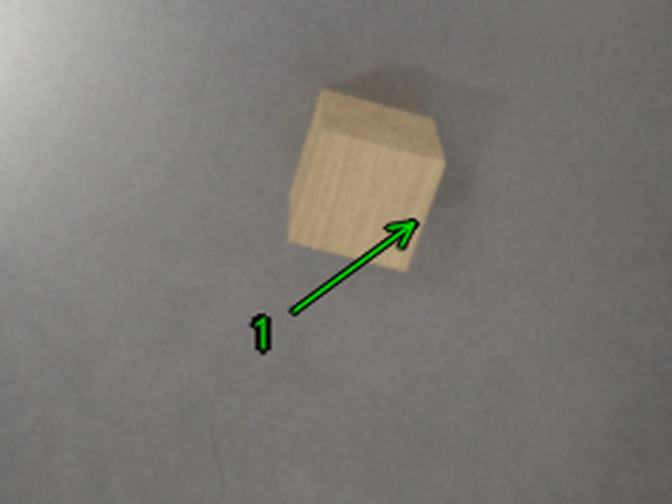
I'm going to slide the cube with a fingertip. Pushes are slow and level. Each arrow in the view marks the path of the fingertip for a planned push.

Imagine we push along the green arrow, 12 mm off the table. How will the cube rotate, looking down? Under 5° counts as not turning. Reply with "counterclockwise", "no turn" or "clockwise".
counterclockwise
